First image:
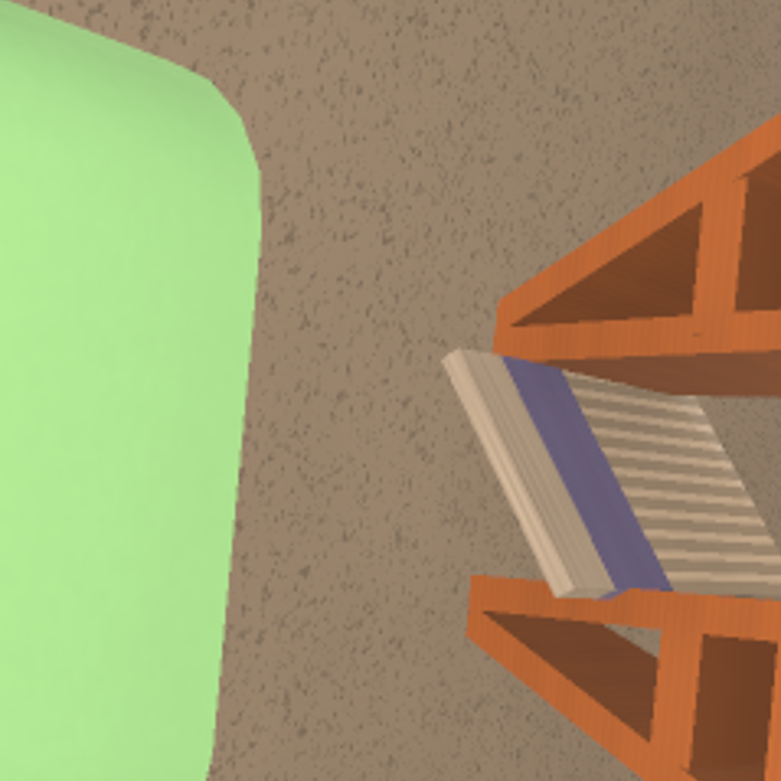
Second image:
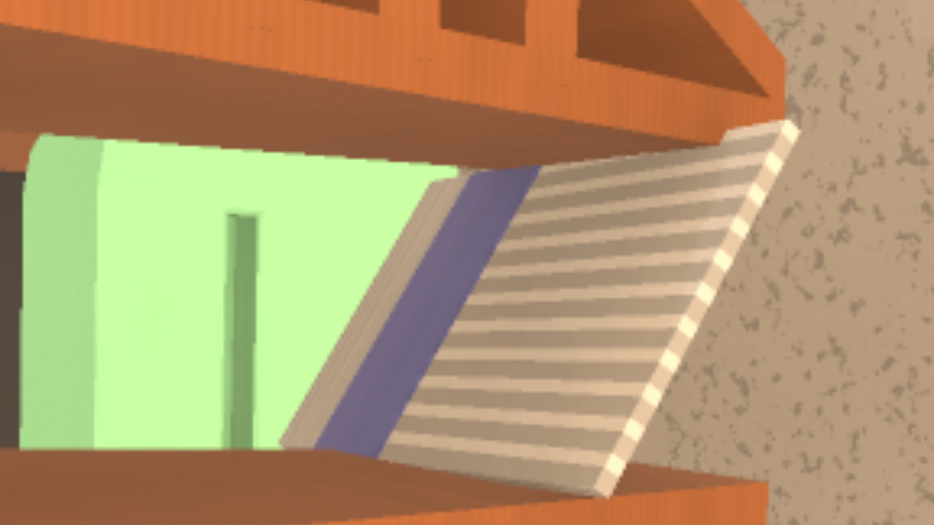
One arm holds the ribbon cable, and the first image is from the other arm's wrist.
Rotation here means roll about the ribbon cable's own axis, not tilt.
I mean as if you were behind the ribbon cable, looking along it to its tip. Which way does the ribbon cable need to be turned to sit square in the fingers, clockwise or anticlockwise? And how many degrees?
Anticlockwise, 31°

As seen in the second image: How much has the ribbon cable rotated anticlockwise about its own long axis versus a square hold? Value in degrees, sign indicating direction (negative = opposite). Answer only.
-31
